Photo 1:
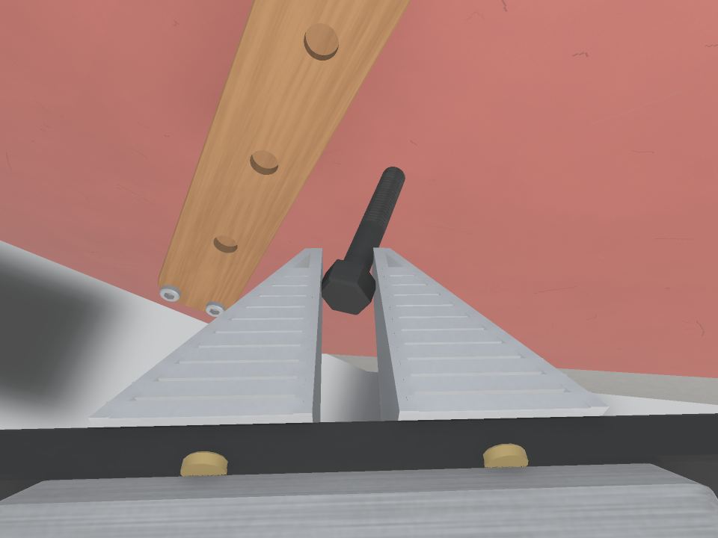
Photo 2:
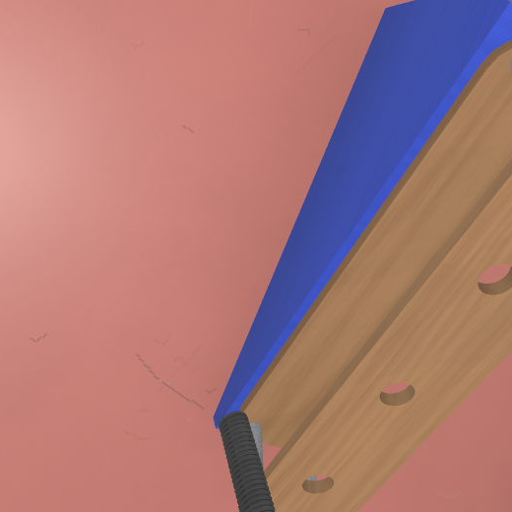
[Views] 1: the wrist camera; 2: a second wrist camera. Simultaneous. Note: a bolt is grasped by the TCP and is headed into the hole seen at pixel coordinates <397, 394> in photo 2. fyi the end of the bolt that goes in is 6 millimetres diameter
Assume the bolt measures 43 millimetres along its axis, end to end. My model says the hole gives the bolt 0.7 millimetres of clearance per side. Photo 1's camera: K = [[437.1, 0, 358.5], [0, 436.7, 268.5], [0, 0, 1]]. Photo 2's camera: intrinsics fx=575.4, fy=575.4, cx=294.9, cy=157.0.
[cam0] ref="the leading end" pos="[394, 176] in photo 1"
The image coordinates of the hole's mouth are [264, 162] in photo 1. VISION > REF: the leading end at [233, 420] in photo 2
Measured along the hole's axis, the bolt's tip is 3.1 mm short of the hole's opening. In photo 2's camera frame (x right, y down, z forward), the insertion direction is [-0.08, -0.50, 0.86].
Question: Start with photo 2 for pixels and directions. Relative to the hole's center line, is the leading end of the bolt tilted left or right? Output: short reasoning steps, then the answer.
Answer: Leading end at [233, 420]
10 mm back along its center line: [245, 466]
If it were straight, that would be at [232, 469]
The difference has a component of 12.9 px right
At about 5.46 px/mm, that's 12.9 / 5.46 = 2.4 mm
Its back end leans asin(2.4 / 10) = 14° that way, so its leading end points left
Final answer: Left
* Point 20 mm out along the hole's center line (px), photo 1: [246, 210]
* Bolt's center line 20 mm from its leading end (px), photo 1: [373, 224]
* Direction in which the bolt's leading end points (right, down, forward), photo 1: [0.28, -0.69, 0.67]
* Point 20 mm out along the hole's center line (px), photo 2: [423, 491]
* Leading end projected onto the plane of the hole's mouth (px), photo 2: [233, 406]
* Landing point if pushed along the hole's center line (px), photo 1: [394, 169]
